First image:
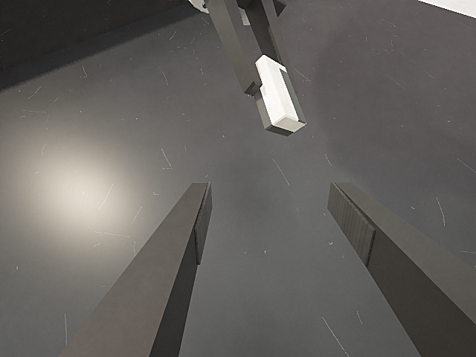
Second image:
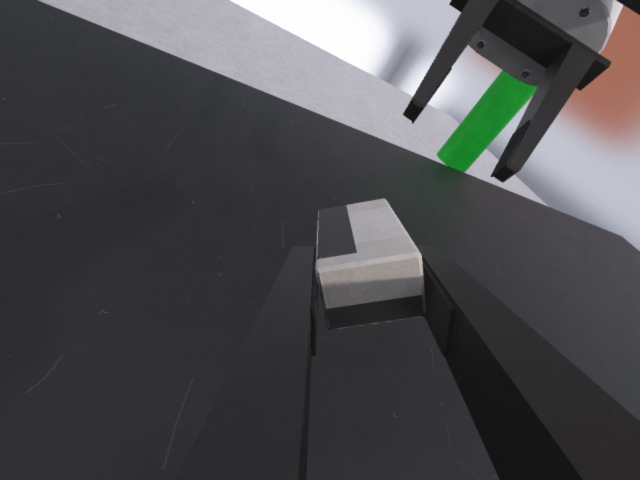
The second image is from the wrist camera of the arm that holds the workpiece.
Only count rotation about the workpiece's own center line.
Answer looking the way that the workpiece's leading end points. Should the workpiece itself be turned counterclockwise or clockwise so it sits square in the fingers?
Clockwise
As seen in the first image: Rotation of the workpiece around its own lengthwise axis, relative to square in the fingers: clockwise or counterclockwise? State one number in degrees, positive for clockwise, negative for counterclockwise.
10
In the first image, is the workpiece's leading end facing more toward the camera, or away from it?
Toward
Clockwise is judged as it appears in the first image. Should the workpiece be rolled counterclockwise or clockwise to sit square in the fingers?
Counterclockwise
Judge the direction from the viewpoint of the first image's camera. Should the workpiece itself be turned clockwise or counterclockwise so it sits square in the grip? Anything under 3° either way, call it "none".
Counterclockwise
